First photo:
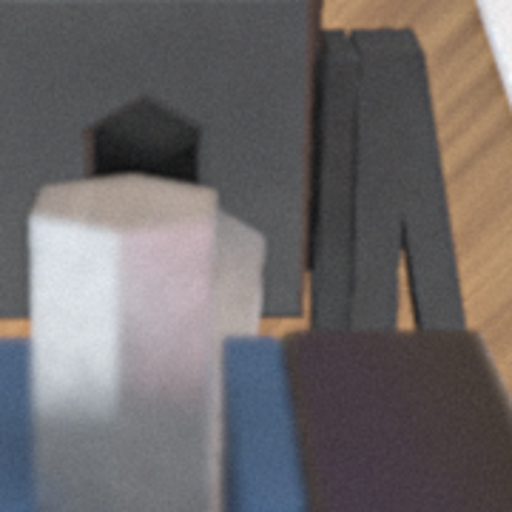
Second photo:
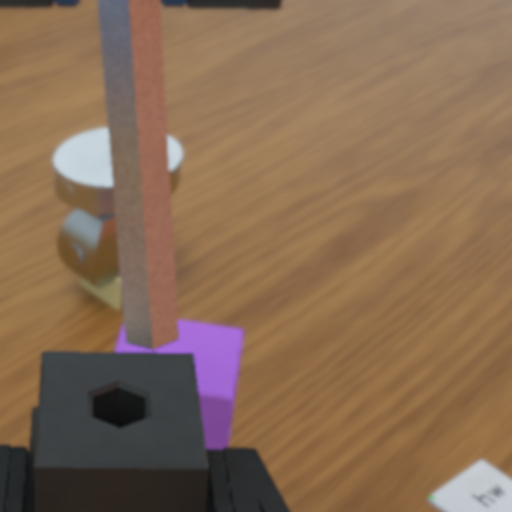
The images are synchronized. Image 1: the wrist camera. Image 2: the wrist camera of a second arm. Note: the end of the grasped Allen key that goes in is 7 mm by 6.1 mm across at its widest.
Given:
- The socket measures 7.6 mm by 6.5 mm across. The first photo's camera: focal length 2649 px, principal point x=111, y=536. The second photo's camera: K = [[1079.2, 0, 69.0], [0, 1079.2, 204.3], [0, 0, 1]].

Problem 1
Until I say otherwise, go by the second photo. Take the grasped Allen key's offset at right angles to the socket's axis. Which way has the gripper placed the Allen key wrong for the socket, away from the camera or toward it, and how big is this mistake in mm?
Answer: Toward the camera, 1.4 mm.
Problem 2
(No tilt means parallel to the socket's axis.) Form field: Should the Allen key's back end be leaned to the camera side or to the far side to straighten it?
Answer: The back end should be leaned 5° to the camera side.
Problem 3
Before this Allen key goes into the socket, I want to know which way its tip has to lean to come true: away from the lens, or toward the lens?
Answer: Away from the lens
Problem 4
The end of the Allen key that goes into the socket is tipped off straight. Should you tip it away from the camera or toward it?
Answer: away
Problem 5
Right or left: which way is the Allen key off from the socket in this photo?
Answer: It's off to the right.
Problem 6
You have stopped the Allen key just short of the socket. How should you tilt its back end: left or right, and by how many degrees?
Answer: Right, 6°
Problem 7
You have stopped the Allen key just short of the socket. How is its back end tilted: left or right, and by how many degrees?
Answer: Left, 6°
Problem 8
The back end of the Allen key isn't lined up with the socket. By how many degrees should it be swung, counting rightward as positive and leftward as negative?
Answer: +6°
